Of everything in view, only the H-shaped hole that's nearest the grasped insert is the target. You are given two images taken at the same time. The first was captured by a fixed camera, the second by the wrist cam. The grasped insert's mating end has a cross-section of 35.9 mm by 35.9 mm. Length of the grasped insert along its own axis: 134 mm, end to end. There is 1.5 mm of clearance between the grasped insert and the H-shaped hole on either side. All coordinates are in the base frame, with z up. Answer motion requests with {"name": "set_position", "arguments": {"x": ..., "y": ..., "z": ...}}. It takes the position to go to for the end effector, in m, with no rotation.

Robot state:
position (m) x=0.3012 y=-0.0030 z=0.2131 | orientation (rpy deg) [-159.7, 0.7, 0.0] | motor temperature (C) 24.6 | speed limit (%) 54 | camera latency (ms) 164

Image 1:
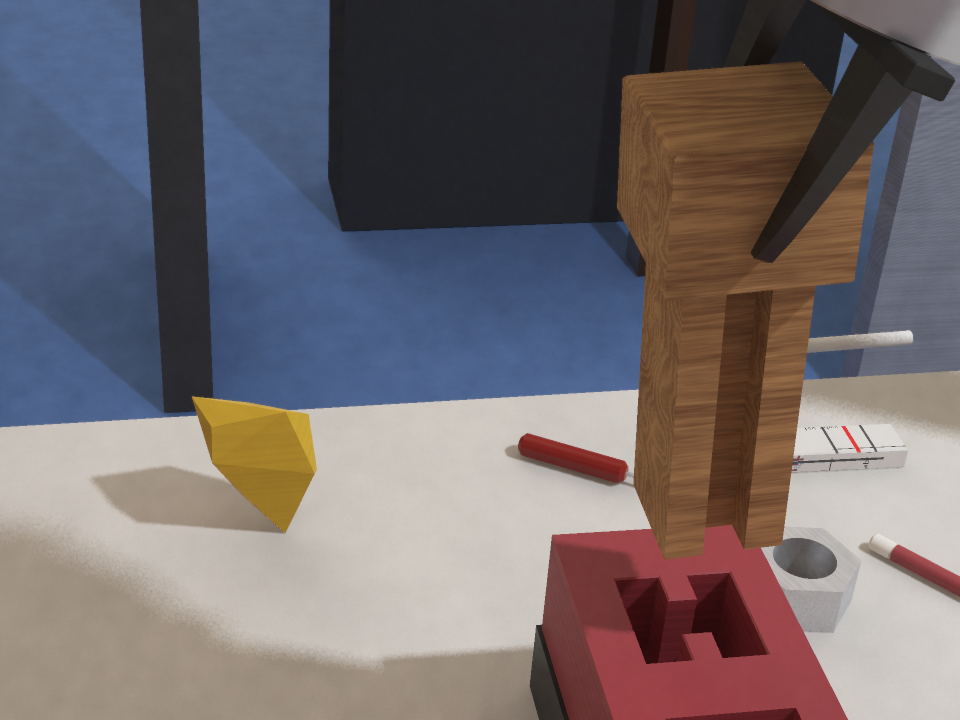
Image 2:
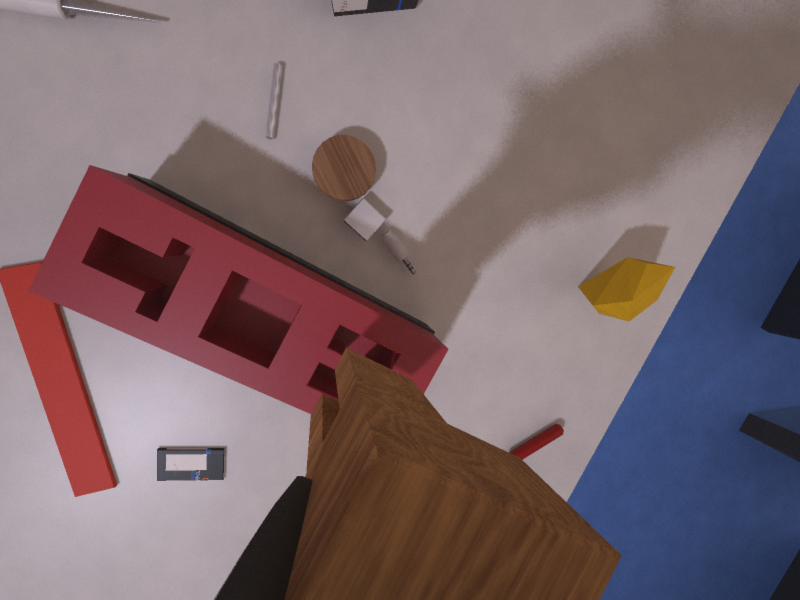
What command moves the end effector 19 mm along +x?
{"name": "set_position", "arguments": {"x": 0.3202, "y": -0.0030, "z": 0.2131}}

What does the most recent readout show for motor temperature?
24.6 C
